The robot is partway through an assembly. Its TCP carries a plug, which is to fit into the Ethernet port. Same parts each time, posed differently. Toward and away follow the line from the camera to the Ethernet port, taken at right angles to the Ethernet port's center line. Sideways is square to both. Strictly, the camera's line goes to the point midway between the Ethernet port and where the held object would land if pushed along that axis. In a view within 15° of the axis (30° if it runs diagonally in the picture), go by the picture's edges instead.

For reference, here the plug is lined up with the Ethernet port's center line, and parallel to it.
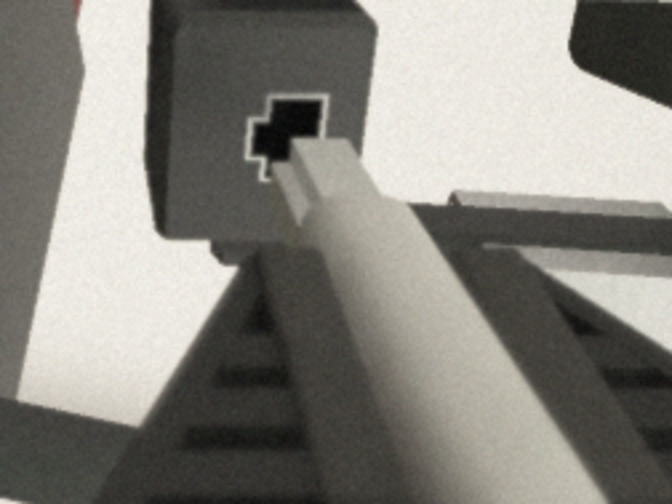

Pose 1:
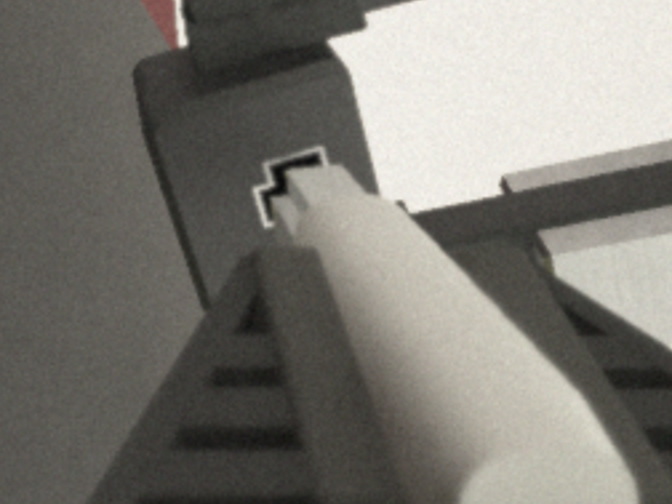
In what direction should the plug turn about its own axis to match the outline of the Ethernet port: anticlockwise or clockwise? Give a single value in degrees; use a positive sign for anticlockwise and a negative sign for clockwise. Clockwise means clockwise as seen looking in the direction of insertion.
11

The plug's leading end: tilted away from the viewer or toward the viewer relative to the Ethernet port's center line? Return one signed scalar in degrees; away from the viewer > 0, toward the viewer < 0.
11

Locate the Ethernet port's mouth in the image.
(304, 195)

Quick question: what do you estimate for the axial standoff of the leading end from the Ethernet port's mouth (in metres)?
0.0081

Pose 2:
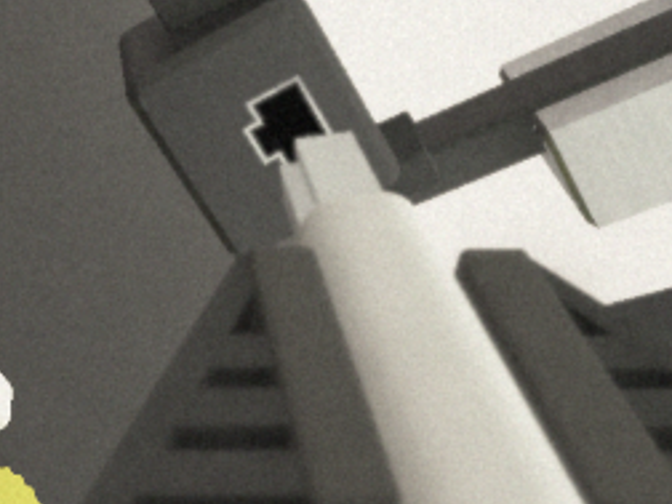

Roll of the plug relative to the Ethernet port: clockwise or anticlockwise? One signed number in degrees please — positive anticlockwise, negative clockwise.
-22

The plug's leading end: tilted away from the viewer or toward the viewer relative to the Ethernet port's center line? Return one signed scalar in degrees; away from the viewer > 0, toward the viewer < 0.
0

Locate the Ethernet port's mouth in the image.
(293, 125)

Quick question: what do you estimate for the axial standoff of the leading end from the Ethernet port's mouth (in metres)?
0.0164
